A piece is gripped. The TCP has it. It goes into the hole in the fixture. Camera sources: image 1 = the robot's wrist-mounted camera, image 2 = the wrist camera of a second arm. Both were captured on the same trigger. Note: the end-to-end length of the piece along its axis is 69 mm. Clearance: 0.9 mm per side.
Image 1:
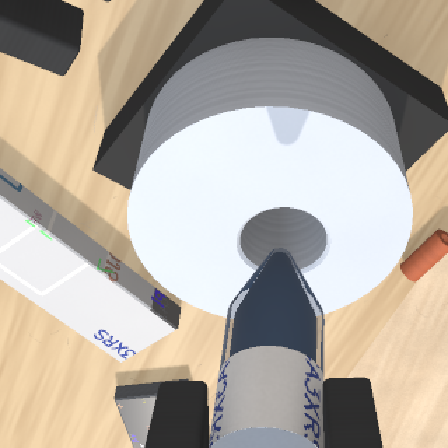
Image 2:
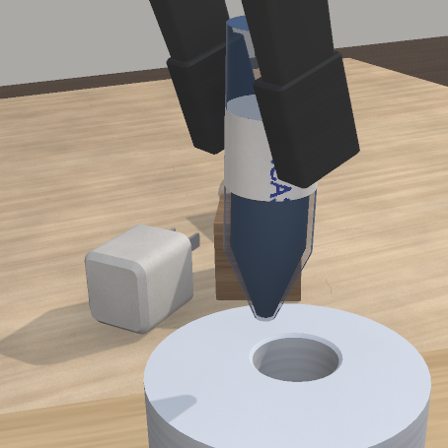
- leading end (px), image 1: (280, 256)
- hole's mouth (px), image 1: (283, 243)
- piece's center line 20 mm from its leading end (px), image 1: (275, 323)
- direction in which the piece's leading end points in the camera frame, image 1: [0.02, -0.56, 0.83]
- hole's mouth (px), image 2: (295, 356)
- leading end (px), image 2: (264, 316)
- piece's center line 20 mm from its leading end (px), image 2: (268, 241)
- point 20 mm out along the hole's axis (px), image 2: (296, 287)
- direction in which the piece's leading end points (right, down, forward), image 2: [-0.01, 0.88, 0.48]
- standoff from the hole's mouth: 16.0 mm
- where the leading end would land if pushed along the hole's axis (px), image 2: (265, 371)
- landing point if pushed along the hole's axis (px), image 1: (279, 210)
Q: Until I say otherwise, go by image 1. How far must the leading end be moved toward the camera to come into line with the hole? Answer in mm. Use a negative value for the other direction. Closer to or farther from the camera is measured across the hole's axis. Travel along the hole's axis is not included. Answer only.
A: -10.9
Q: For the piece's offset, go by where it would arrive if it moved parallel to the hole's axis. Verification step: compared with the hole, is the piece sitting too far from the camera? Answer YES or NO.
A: NO
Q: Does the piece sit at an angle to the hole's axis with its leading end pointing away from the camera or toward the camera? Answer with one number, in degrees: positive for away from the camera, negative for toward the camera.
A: 0
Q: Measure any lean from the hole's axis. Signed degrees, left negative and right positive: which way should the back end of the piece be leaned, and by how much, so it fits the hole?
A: +3°
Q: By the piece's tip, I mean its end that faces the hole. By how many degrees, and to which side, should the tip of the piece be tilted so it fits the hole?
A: 3° to the left
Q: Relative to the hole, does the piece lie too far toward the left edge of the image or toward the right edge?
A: It lies too far toward the left edge.
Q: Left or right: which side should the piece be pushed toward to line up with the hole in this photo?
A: right
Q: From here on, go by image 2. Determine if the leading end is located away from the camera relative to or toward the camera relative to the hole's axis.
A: toward
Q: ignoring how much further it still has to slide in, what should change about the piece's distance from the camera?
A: make it farther
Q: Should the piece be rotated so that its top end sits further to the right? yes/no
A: no
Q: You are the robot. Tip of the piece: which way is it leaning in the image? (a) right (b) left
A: b
